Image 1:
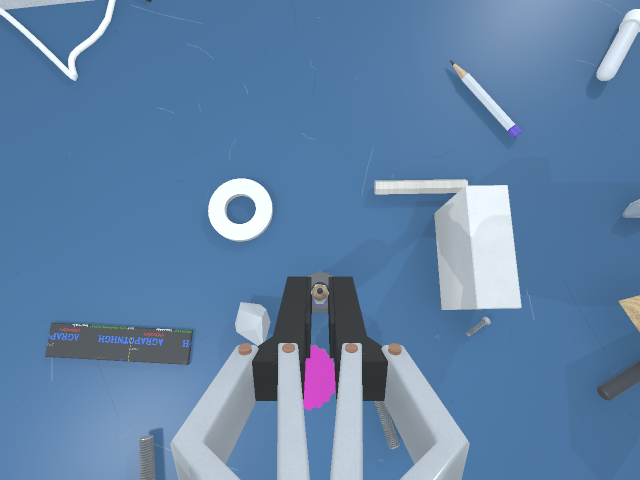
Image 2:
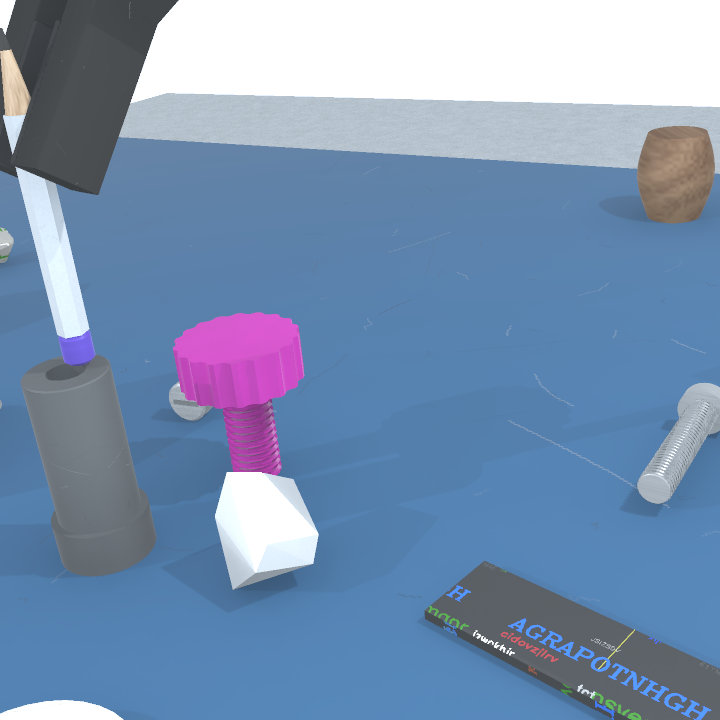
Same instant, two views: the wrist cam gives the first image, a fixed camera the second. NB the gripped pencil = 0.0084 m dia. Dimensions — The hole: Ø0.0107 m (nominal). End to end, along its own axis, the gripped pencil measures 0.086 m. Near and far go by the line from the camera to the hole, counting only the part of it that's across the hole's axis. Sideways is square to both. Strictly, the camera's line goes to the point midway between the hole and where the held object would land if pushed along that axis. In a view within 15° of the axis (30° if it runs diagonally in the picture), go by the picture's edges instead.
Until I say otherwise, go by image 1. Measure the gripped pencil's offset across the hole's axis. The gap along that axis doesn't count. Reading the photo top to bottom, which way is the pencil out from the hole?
Toward the bottom

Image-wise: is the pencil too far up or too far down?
Too far down

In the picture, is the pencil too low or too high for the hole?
It's too low in the picture.
